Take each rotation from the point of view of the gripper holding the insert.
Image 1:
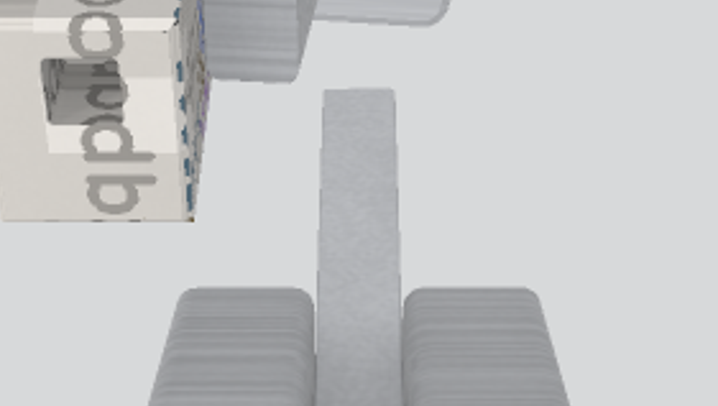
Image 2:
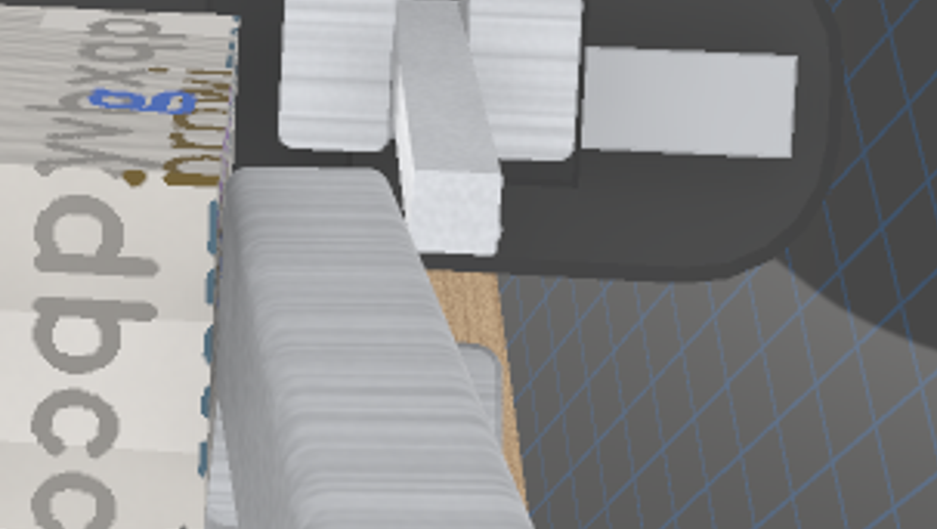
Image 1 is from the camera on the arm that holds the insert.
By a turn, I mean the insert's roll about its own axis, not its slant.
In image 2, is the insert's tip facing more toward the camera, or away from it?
Toward
